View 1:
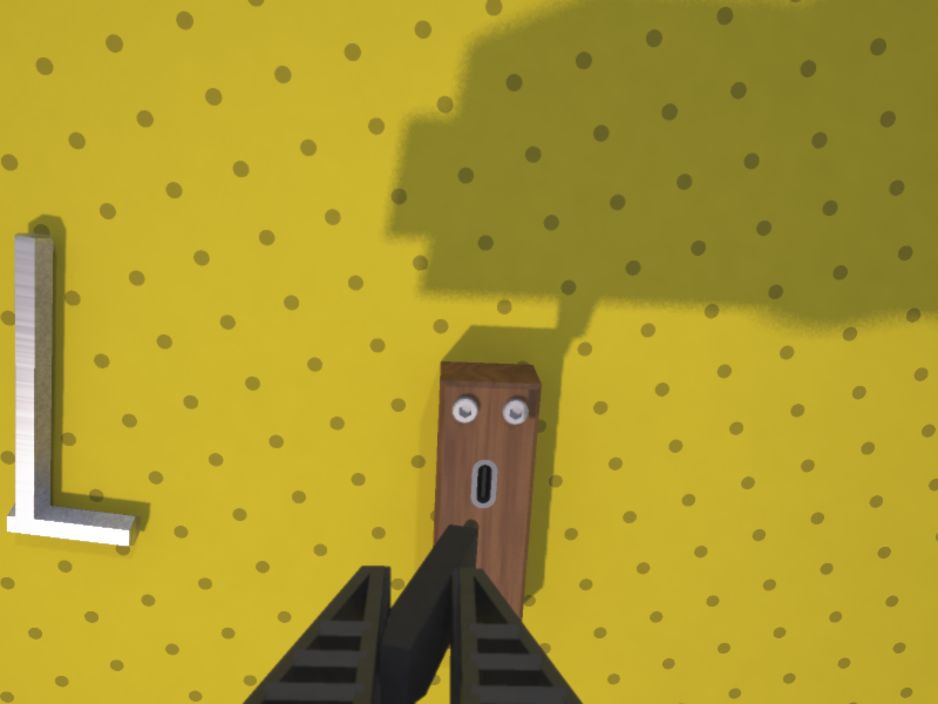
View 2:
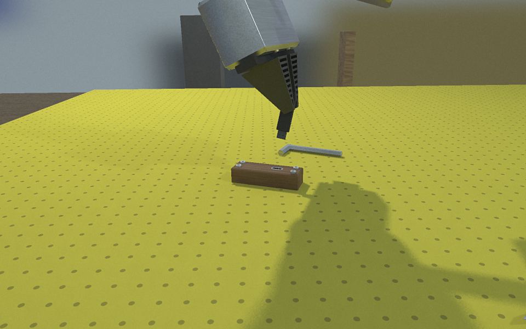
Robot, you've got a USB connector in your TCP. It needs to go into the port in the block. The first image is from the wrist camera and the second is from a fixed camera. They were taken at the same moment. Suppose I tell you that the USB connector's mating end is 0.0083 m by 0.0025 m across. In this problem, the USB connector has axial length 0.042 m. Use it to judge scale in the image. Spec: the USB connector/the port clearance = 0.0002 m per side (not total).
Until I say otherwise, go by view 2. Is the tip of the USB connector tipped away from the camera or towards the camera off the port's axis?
towards
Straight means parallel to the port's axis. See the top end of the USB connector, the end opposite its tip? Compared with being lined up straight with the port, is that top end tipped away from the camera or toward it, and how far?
Away from the camera, 11.9 degrees.
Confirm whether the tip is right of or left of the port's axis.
right
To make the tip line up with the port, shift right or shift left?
left
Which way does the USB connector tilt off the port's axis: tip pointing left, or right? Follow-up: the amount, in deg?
12.4° left
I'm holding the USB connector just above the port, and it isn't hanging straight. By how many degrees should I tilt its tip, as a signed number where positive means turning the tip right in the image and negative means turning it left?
12.4°
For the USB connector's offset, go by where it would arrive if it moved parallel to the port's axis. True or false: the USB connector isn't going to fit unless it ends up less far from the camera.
True
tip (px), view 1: (470,542)
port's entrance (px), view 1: (484,484)
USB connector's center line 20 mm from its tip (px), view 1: (441,593)
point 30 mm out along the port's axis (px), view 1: (495,564)
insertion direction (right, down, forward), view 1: [-0.04, -0.27, 0.96]
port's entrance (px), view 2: (277,168)
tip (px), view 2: (280,138)
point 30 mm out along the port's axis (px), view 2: (277,136)
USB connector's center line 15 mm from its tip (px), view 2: (284,122)
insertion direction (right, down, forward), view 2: [0.01, 0.94, 0.34]
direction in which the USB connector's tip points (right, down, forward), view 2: [-0.21, 0.97, 0.15]
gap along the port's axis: 26.9 mm
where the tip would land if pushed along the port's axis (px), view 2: (280,167)
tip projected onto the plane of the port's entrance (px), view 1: (465,473)
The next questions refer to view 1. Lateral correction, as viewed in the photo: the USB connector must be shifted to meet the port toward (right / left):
Right
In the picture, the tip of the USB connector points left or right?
right
